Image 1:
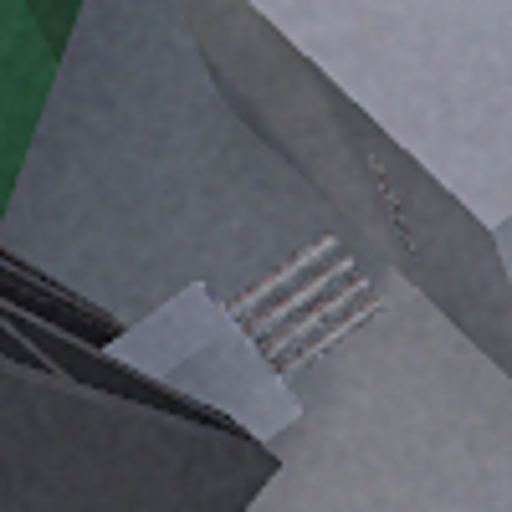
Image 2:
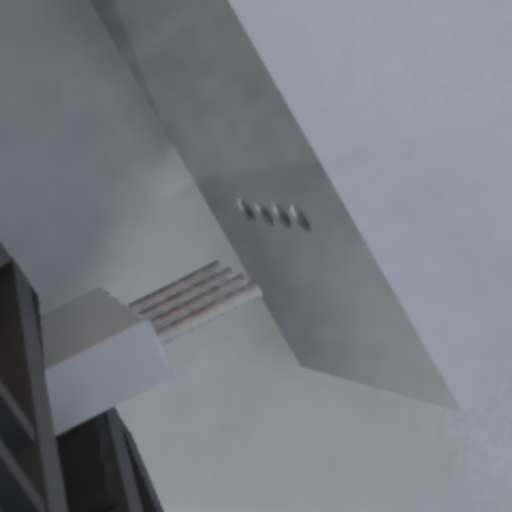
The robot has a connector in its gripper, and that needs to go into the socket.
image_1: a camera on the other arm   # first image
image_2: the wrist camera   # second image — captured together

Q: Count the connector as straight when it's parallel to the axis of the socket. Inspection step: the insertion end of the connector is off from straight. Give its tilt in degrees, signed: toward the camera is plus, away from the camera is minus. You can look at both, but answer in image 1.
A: 9°
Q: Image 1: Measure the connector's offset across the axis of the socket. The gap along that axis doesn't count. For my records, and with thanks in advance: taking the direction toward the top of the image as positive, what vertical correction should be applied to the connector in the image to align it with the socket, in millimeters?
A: +1.5 mm
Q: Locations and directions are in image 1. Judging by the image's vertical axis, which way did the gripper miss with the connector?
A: Down
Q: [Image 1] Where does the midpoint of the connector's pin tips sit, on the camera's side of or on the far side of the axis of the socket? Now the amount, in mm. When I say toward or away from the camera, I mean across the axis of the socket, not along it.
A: 1.2 mm to the camera's side
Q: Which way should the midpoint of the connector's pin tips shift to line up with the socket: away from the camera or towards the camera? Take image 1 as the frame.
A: Away
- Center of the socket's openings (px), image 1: x=393, y=208
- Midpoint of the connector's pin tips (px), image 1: x=357, y=269
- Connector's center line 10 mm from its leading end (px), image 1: x=200, y=385
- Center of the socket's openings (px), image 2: x=272, y=214
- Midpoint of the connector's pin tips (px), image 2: x=238, y=277
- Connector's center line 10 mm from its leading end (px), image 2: x=83, y=355
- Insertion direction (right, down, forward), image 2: [0.82, -0.51, 0.26]
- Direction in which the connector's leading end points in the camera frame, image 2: [0.89, -0.42, 0.15]
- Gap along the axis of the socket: 3.8 mm
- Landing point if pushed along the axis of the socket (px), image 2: x=290, y=242
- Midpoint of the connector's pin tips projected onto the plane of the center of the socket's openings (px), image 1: x=414, y=226
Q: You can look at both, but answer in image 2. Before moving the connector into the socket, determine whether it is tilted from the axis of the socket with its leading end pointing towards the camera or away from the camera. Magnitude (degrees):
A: 6° towards
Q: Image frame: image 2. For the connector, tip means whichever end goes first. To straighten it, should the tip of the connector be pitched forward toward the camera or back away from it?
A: The tip should be pitched back away from the camera.
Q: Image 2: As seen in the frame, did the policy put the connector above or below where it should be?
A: Below
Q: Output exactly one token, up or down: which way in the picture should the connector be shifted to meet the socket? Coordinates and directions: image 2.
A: up
